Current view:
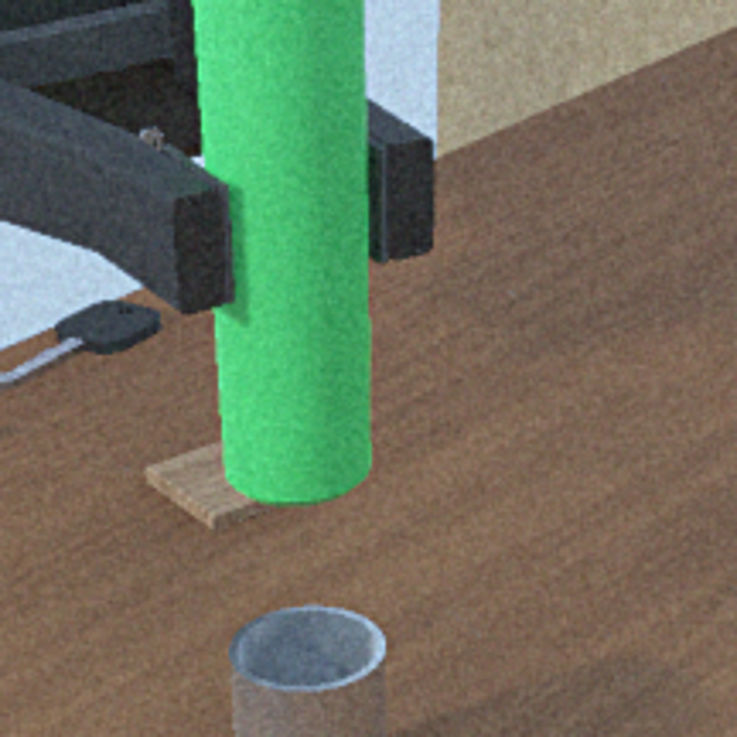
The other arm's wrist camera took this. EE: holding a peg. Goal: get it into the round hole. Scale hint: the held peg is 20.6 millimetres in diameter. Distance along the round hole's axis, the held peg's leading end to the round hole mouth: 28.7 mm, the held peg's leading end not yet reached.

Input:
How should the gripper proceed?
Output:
It's lined up and straight, so slide it straight in.

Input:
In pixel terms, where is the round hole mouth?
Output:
(306, 647)

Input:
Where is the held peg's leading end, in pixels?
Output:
(298, 477)

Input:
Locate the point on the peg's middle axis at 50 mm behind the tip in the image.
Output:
(283, 121)

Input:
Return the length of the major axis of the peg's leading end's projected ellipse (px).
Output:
122 px

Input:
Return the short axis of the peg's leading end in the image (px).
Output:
56 px

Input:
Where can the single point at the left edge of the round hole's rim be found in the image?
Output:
(237, 651)

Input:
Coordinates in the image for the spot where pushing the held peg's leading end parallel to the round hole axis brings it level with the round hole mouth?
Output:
(305, 647)

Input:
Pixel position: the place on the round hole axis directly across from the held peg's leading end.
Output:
(299, 477)

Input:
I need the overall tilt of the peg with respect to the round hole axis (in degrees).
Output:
0°
